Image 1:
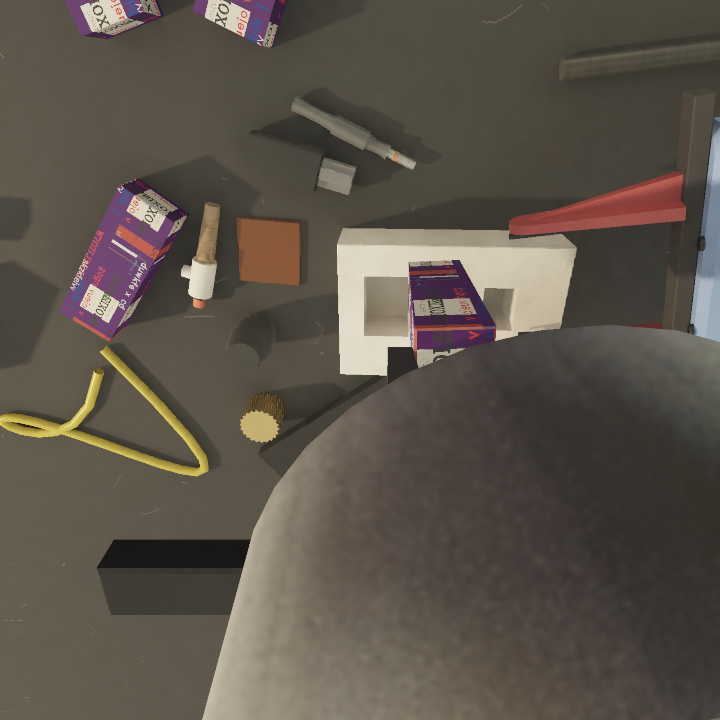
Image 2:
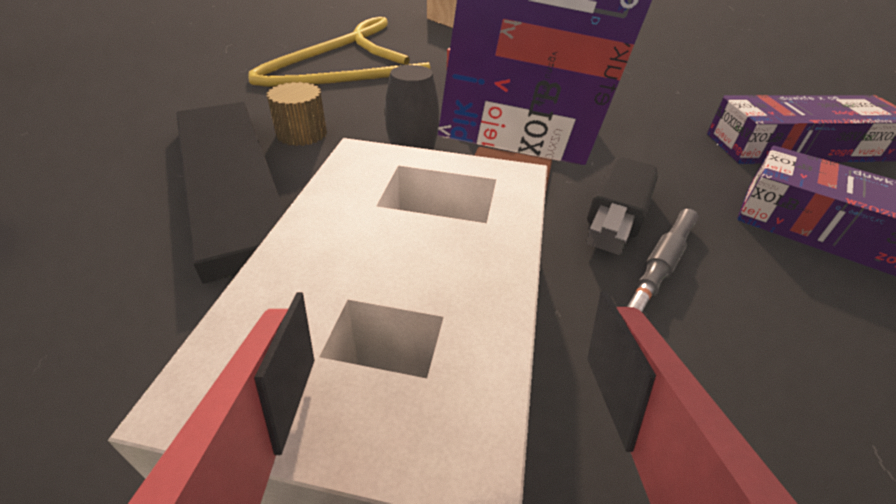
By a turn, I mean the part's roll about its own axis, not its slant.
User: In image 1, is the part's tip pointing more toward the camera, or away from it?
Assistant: away
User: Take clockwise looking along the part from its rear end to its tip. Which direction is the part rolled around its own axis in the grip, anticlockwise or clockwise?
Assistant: anticlockwise
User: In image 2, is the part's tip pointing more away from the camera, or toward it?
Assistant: away
